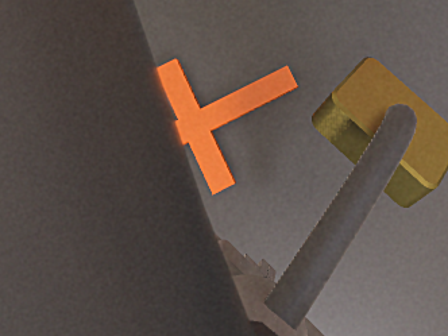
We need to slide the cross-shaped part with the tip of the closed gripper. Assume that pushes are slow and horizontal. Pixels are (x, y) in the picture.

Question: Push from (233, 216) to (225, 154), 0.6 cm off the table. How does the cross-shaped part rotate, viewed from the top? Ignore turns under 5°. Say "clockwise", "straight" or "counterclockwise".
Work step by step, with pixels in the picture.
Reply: In the picture, it goes mostly up.
The center of mass is at (195, 125).
The push's line passes right of the center of mass.
Pushing up, right of the center of mass, turns it counterclockwise.
Answer: counterclockwise
